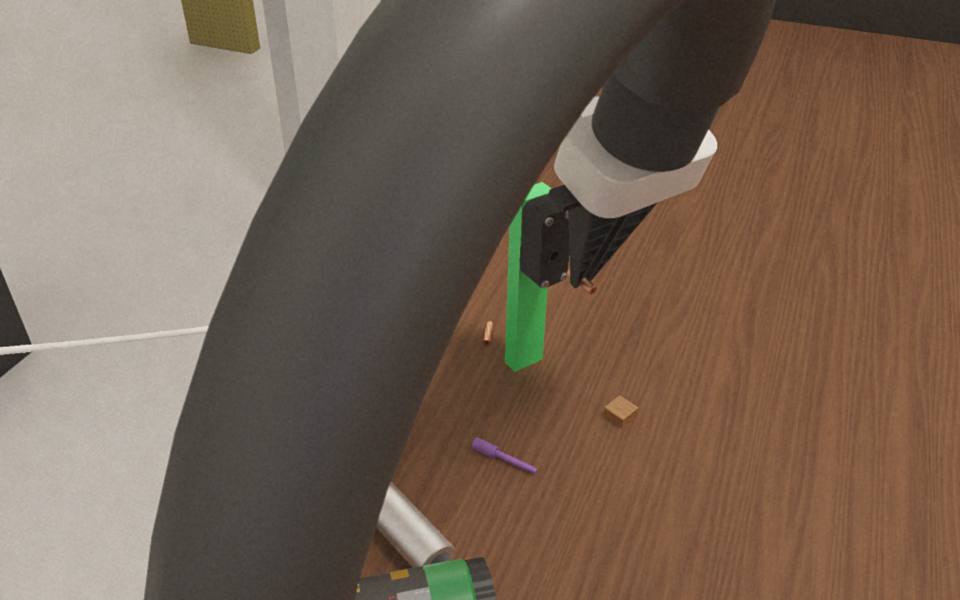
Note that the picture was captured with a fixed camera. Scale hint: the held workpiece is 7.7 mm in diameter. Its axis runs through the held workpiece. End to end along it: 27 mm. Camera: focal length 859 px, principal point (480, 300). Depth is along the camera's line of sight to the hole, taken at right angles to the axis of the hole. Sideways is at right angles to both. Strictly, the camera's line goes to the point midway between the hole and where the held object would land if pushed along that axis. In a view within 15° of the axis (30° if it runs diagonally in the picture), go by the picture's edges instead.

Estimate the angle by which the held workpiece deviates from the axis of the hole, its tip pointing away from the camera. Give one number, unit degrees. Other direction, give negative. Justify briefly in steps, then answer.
If it were straight, the held workpiece would be seen about 53° from end-on
It's seen about 55° from end-on
Its back end leans 55 - 53 = 2° further from the camera, so its tip points nearer to the camera
=> -2
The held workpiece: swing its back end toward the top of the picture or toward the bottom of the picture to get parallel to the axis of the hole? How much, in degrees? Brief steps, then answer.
Tip at (570, 271)
20 mm back along its center line: (587, 285)
If it were straight, that would be at (587, 284)
The difference has a component of 1.0 px toward the bottom of the picture
At about 1.34 px/mm, that's 1.0 / 1.34 = 0.7 mm
Its back end leans asin(0.7 / 20) = 2° that way, so its tip points toward the top of the picture
=> up, 2°
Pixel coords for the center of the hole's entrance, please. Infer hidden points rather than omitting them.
(554, 255)
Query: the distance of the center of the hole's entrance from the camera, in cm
67.0 cm
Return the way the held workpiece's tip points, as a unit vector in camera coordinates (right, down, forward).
[-0.56, -0.56, 0.61]
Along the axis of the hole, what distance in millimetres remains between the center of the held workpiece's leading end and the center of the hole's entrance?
20.4 mm
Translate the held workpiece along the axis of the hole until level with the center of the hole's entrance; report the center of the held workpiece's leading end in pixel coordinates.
(554, 258)
